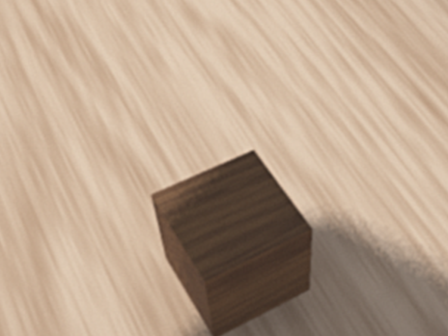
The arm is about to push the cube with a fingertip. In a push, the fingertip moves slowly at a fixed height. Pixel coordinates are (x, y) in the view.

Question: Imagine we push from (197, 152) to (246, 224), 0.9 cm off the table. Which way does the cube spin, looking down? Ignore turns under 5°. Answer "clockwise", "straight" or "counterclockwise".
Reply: clockwise
